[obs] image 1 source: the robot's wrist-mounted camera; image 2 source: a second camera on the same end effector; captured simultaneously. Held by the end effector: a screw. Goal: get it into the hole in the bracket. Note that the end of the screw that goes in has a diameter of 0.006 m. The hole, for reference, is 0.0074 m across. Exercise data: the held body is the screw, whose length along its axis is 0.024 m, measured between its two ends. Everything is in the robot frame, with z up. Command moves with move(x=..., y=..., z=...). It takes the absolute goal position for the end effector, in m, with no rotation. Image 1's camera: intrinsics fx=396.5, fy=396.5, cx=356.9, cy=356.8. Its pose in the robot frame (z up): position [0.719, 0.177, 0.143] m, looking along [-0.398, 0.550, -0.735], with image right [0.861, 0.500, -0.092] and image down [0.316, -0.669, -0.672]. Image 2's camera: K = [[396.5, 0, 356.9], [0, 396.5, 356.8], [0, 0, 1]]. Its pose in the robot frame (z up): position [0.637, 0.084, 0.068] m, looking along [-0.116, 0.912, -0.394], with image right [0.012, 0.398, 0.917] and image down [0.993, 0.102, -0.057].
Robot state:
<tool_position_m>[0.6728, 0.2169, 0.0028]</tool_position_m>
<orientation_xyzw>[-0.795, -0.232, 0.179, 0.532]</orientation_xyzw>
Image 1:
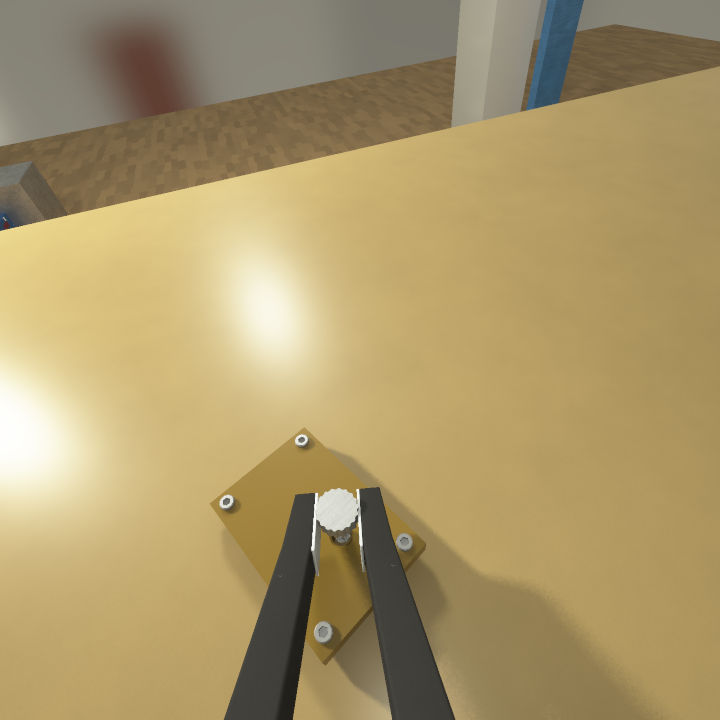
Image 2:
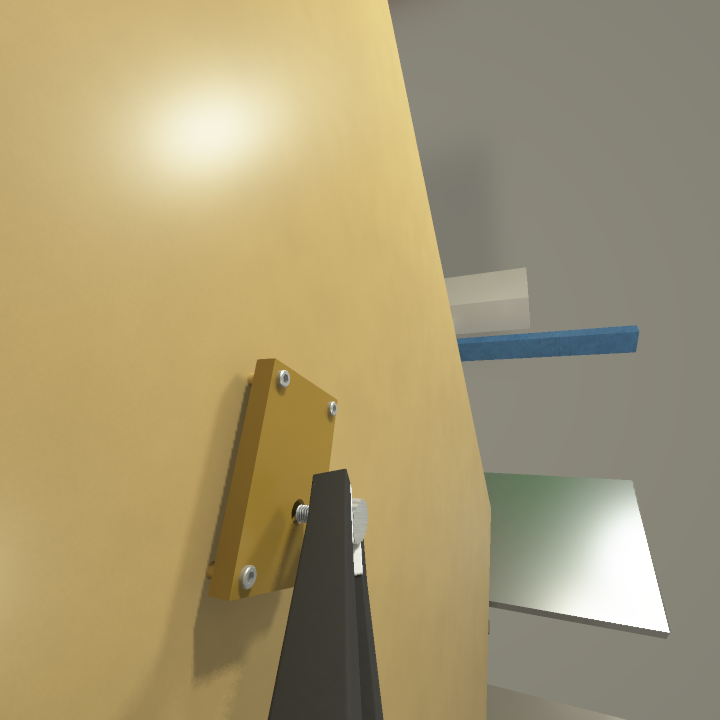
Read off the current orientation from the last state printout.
[-0.795, -0.232, 0.179, 0.532]

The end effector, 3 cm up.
move(x=0.6728, y=0.2169, z=0.0328)

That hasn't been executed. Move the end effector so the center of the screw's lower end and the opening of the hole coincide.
move(x=0.6724, y=0.2166, z=0.0025)
